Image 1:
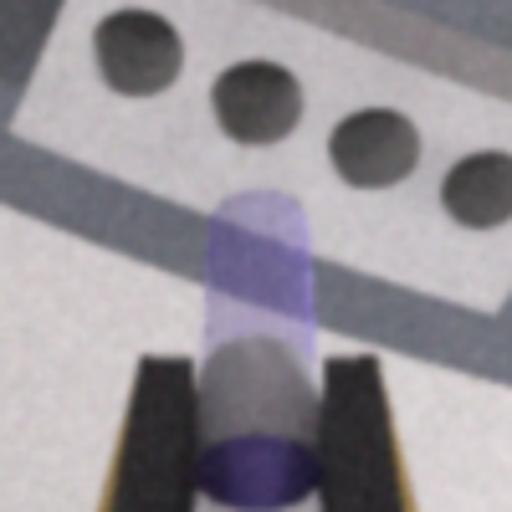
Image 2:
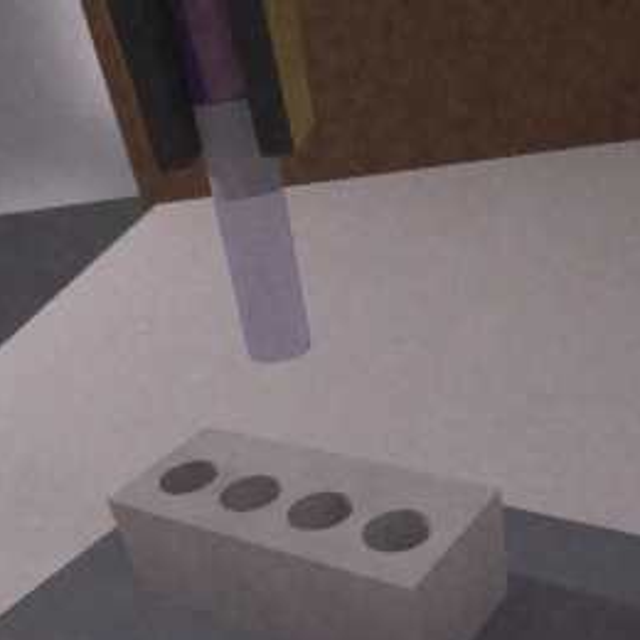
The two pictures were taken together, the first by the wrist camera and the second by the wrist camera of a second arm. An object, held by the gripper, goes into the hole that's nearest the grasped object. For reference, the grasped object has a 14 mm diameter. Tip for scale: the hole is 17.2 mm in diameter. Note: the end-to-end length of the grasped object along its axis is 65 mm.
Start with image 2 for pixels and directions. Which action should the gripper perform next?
Tilt the object's back end 6° to the near side, pivoting on its tip. Then guide it straight in.
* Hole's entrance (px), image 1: (256, 103)
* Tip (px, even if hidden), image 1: (259, 223)
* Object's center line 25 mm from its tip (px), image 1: (258, 337)
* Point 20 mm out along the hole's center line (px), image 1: (256, 154)
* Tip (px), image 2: (280, 353)
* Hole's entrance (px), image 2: (319, 510)
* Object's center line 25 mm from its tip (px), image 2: (256, 233)
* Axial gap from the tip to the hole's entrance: 42 mm
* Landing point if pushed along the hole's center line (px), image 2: (318, 510)
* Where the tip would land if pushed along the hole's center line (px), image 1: (259, 103)
